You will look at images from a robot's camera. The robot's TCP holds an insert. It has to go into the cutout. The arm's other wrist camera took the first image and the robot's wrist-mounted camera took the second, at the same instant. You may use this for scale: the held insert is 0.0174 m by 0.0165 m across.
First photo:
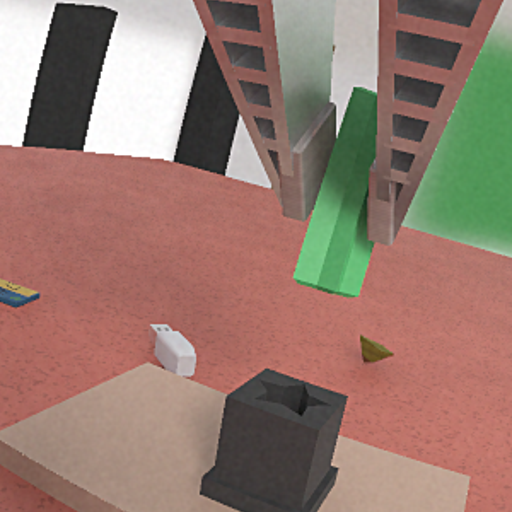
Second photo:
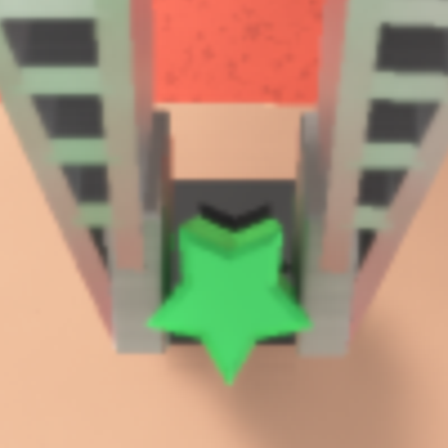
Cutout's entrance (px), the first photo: [290, 396]
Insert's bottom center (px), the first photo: [321, 289]
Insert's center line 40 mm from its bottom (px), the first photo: [369, 132]
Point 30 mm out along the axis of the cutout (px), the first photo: [317, 279]
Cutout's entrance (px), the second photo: [234, 251]
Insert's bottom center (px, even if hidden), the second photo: [234, 269]
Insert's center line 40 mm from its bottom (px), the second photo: [230, 292]
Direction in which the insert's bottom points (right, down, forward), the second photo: [-0.09, -0.18, 0.98]
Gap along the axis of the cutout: 26.4 mm
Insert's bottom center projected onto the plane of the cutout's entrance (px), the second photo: [235, 287]
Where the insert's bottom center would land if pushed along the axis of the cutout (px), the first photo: [298, 388]
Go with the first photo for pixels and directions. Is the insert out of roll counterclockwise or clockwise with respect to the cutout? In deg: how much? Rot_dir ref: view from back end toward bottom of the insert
0.0 degrees
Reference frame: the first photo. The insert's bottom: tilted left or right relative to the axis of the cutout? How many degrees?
Left, 3.2 degrees
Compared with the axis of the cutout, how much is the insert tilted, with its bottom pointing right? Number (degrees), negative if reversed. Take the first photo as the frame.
-3.2
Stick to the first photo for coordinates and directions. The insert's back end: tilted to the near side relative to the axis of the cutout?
No
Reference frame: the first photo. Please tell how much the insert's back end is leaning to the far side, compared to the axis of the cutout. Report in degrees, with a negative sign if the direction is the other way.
10.0
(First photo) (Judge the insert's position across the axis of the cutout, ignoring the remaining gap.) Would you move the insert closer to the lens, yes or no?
Yes
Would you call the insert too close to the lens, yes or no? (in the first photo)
No
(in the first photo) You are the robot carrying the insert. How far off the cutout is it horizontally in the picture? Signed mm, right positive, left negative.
+1.5 mm
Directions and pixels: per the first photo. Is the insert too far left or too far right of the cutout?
right
